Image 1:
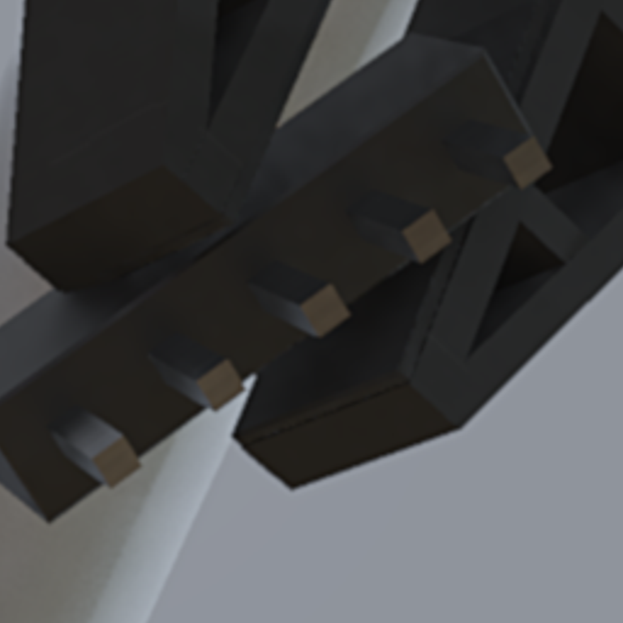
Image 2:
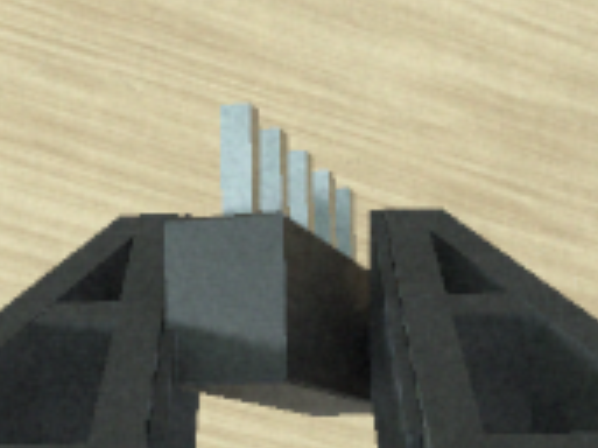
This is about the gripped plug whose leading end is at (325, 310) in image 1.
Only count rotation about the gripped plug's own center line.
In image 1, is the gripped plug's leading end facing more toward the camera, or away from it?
Toward
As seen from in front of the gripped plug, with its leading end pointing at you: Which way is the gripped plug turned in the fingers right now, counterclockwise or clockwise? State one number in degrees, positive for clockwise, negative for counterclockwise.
16
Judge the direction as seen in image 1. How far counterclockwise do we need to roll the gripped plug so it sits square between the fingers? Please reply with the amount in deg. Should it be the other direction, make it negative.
16
